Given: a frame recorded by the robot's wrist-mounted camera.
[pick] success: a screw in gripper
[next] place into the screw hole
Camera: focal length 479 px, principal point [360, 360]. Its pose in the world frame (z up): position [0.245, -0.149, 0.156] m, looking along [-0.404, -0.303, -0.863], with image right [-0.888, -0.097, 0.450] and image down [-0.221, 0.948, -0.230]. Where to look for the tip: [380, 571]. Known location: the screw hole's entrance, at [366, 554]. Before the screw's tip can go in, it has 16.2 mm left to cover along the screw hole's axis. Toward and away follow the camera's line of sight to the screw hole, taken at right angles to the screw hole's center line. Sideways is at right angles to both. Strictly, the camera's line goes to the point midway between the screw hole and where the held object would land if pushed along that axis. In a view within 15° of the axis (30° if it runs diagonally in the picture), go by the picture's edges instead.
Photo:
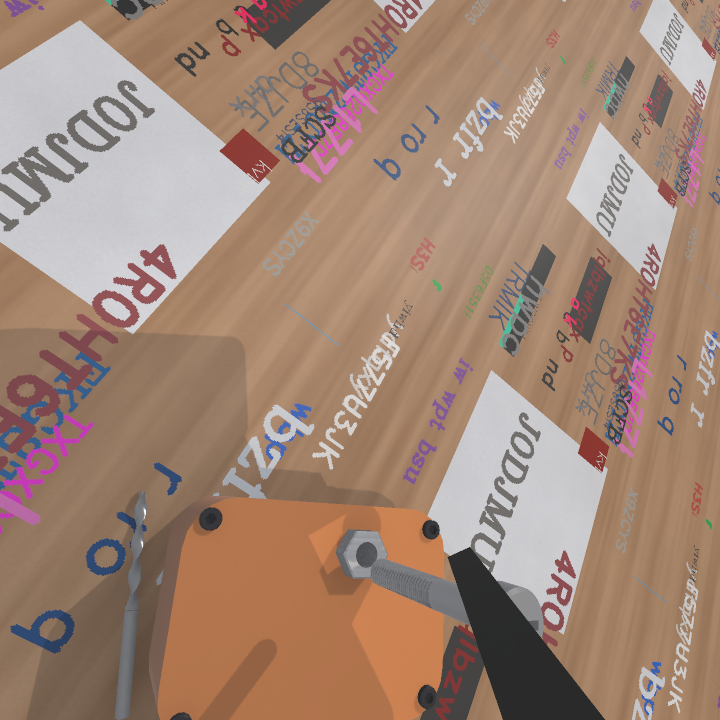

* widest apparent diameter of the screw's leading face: 27 px
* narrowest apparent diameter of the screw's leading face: 20 px
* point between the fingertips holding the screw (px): [482, 603]
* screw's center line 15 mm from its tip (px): [419, 586]
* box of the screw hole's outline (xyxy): [356, 542, 377, 567]
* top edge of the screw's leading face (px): [383, 558]
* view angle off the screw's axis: 35 degrees
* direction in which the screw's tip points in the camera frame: [-0.50, 0.17, 0.85]
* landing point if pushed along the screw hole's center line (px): [350, 562]
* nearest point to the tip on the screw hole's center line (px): [398, 563]

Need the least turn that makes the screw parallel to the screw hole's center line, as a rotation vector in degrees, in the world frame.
[3, 4, 0]

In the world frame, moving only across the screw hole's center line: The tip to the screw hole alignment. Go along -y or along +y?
-y

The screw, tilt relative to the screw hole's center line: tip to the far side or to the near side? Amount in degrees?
4 degrees to the near side

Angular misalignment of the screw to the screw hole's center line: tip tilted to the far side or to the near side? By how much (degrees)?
4 degrees to the near side

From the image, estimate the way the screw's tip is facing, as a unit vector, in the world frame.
[0.06, -0.05, -1.00]

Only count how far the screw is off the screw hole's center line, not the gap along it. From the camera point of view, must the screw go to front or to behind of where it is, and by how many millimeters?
To behind, 4 mm

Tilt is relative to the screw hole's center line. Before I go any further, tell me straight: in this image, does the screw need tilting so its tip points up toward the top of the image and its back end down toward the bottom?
No

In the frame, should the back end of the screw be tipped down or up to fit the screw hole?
up
